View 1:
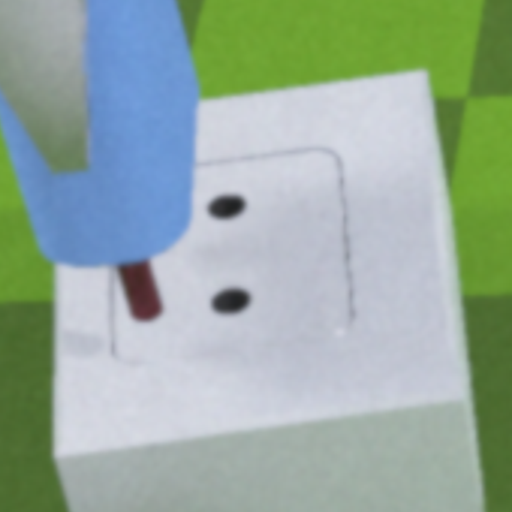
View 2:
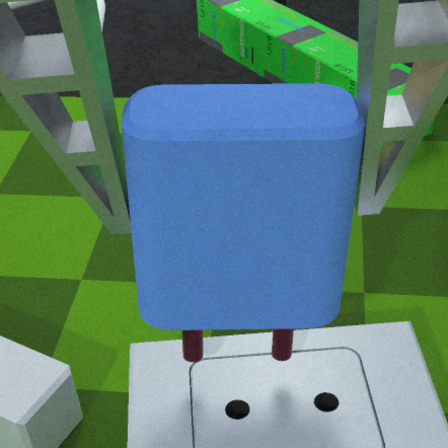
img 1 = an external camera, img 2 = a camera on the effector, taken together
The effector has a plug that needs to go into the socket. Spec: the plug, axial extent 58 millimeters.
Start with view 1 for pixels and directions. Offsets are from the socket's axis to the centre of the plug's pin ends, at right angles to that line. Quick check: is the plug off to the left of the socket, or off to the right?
It's off to the left.
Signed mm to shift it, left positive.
-10.0 mm
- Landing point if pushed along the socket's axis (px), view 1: [160, 306]
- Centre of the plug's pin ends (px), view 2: [237, 356]
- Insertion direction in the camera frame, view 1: [0.07, 0.71, 0.70]
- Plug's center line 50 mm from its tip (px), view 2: [241, 150]
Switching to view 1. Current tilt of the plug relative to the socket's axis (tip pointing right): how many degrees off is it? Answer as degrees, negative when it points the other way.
2.0
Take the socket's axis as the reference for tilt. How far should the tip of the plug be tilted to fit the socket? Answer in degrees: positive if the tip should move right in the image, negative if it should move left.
-2.0°
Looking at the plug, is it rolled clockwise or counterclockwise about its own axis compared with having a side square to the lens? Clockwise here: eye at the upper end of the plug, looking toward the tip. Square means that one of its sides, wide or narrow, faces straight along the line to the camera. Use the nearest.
Clockwise
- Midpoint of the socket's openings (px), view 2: [282, 405]
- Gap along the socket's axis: 6.8 mm
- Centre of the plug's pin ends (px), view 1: [151, 267]
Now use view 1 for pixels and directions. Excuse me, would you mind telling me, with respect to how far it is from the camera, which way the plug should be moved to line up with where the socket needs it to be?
Farther from the camera
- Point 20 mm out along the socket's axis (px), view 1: [201, 134]
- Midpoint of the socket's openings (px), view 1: [228, 253]
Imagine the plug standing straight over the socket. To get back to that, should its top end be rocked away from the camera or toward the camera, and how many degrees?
Toward the camera, 3.0 degrees.
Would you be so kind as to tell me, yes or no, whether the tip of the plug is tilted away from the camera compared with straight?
No
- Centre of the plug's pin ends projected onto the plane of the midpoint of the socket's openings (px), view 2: [238, 376]
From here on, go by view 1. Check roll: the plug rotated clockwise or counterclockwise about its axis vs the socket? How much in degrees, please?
Clockwise, 2.7 degrees
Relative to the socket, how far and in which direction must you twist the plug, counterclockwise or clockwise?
Twist it 2.7° counterclockwise.
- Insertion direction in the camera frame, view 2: [0.04, 0.74, 0.68]
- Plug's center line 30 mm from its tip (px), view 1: [95, 77]
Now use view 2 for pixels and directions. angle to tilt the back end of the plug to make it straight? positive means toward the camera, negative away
+2.6°
